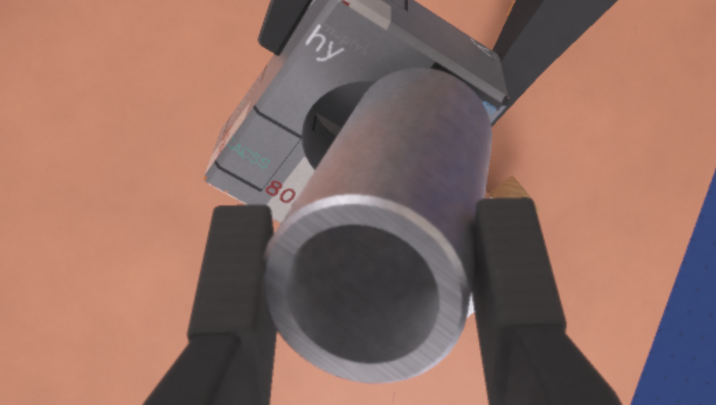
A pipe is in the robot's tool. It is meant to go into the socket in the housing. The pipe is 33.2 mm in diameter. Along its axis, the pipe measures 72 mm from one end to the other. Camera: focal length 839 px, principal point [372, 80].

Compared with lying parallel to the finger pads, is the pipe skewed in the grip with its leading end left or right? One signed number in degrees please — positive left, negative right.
-11
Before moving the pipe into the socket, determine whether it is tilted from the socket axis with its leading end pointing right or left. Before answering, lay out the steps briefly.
Leading end at [421, 135]
50 mm back along its center line: [385, 231]
If it were straight, that would be at [426, 282]
The difference has a component of 42.3 px left
At about 5.51 px/mm, that's 42.3 / 5.51 = 7.7 mm
Its tail end leans asin(7.7 / 50) = 9° that way, so its leading end points right
Answer: right
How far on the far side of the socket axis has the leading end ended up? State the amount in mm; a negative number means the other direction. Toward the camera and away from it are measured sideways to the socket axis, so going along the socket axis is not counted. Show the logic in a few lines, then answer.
Leading end at [421, 135], socket at [368, 140]
Gap along the axis ≈ 8.1 mm
Pushed straight in, it lands at [420, 117]
Its miss has a component of 23.7 px closer to the camera
Scale that way ≈ 3.44 px/mm
Offset = 23.7 / 3.44 = 6.9 mm
Answer: -6.9
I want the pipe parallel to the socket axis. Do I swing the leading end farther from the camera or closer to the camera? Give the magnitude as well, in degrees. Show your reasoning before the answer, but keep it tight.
Leading end at [421, 135]
50 mm back along its center line: [385, 231]
If it were straight, that would be at [426, 282]
The difference has a component of 43.7 px closer to the camera
At about 4.25 px/mm, that's 43.7 / 4.25 = 10.3 mm
Its tail end leans asin(10.3 / 50) = 12° that way, so its leading end points farther from the camera
Answer: closer, 12°
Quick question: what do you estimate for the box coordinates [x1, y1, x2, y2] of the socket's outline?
[301, 81, 436, 194]
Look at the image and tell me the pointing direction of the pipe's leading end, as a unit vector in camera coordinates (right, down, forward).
[0.18, -0.28, 0.94]
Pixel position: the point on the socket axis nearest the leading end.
[367, 158]
